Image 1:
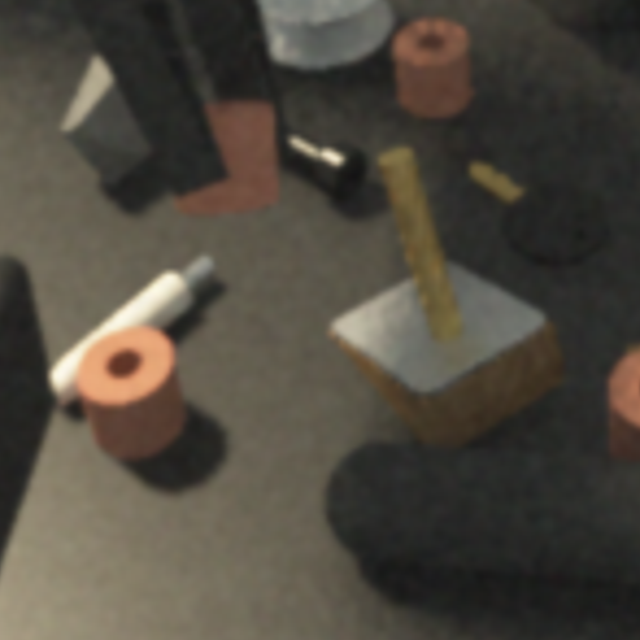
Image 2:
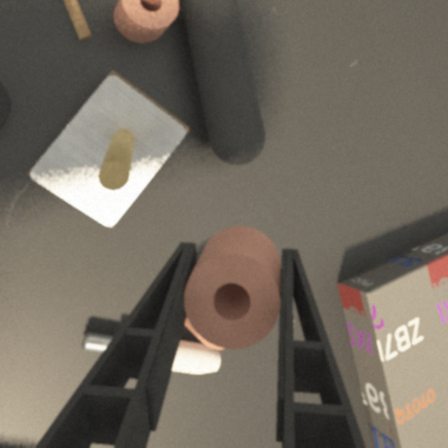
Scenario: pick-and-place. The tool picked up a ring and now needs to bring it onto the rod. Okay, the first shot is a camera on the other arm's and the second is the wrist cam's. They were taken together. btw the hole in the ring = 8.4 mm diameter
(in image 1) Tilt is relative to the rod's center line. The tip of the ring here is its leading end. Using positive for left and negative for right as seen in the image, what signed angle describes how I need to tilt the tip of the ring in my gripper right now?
-14°
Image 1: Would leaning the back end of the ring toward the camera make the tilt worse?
No
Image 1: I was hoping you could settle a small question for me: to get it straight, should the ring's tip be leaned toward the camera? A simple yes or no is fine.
No
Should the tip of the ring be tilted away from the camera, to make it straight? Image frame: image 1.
Yes
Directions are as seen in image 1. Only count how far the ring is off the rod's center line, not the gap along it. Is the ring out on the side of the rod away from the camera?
No
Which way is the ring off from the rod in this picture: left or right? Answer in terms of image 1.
left
